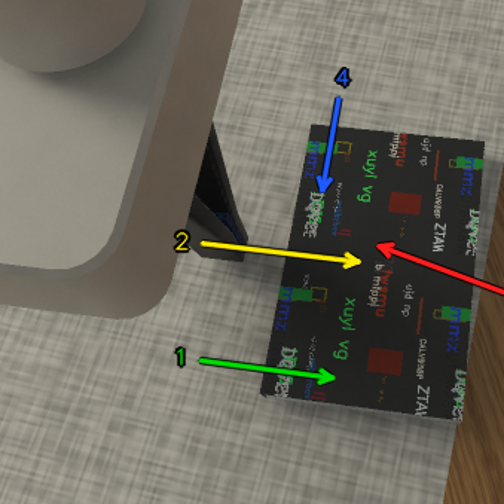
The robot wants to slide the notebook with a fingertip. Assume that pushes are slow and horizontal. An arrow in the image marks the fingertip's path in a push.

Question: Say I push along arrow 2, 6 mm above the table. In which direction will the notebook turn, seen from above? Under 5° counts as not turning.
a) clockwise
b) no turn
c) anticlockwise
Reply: b

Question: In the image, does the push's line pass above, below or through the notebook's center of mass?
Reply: Through it

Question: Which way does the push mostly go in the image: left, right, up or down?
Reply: right
